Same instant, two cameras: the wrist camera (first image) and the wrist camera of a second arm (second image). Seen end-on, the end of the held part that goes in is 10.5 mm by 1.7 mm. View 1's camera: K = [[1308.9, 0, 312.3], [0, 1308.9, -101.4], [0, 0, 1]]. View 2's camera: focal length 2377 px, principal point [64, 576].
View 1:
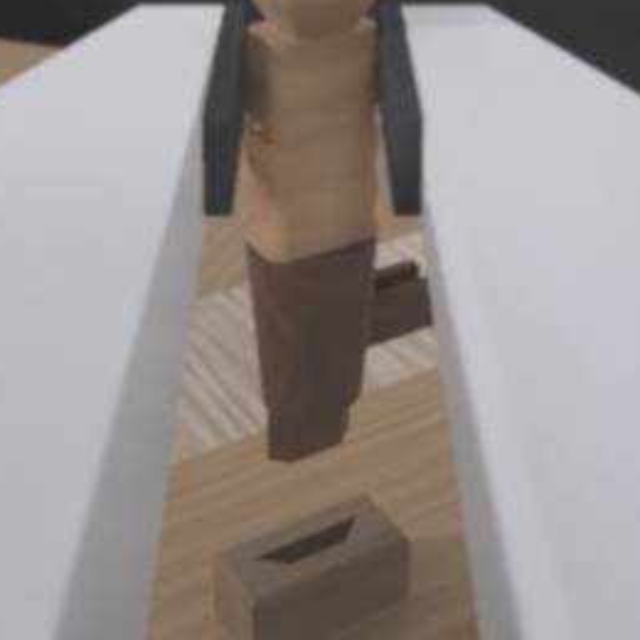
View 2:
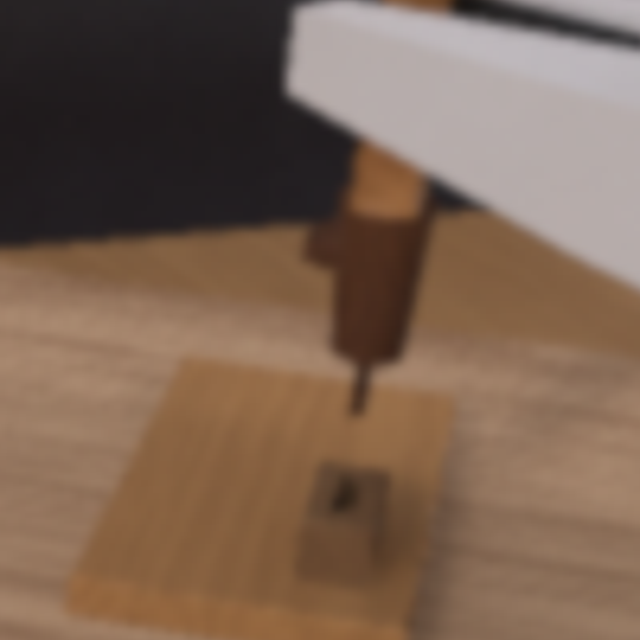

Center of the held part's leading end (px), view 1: [313, 449]
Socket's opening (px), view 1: [312, 544]
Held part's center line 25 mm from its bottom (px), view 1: [312, 240]
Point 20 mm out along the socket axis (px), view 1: [312, 384]
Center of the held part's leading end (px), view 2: [359, 404]
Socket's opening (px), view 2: [347, 494]
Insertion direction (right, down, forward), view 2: [-0.07, 0.90, 0.44]
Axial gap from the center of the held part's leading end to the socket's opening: 11.9 mm
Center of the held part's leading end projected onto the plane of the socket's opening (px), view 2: [347, 493]
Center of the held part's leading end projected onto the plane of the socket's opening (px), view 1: [313, 543]
